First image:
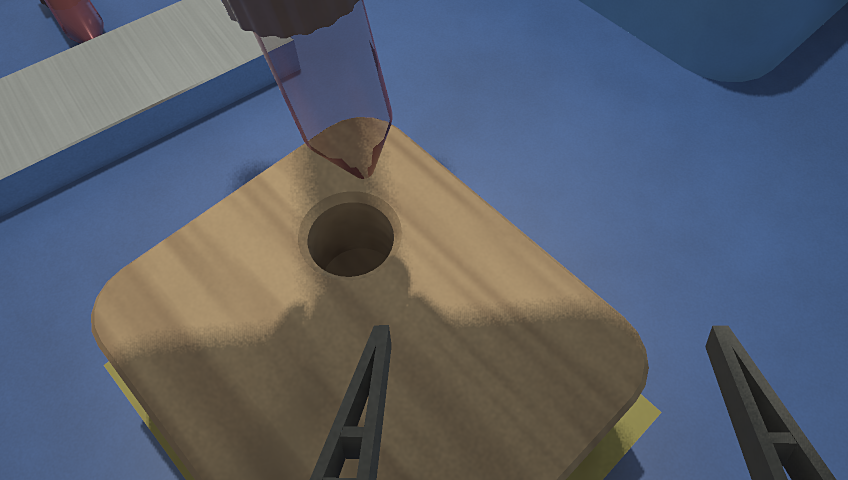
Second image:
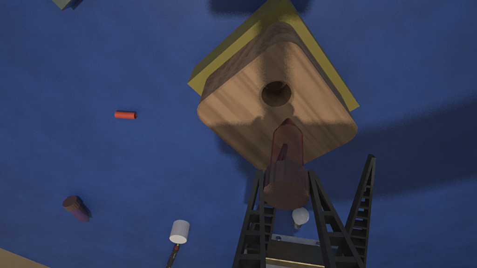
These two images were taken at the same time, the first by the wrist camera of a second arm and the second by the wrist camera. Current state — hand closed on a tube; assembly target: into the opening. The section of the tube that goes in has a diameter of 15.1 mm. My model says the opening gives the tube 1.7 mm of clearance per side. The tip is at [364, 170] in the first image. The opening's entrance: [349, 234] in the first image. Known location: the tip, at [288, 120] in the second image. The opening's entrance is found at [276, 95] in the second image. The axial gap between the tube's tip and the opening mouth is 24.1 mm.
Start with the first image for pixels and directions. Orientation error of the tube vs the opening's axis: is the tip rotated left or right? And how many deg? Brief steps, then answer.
Tip at [364, 170]
30 mm back along its center line: [318, 44]
If it were straight, that would be at [345, 41]
The difference has a component of 26.8 px left
At about 7.21 px/mm, that's 26.8 / 7.21 = 3.7 mm
Its rear end leans asin(3.7 / 30) = 7° that way, so its tip points right
=> 7 degrees right

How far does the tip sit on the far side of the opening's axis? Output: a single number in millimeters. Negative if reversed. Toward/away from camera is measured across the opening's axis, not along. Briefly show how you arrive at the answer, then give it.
The first image: tip at [364, 170], opening at [349, 234]
The second image: tip at [288, 120], opening at [276, 95]
Let g be the gap along the axis, d the offset away from the first image's camera, and s the offset to the right in the first image
s ≈ 4.8 mm
In the first image it looks 10.7 mm out along the axis: 0.52 g + 0.85 d - 0.03 s = 10.7
In the second image it looks 14.4 mm out along the axis: 0.52 g - 0.85 d + 0.04 s = 14.4
Solving: g = 24.1 mm, d = -2.0 mm
=> -2.0
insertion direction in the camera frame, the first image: [0.01, 0.50, 0.86]
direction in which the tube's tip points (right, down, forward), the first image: [0.13, 0.49, 0.86]
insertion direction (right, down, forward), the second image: [0.05, -0.64, 0.76]
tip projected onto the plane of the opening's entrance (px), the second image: [284, 97]
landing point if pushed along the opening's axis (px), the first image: [373, 238]
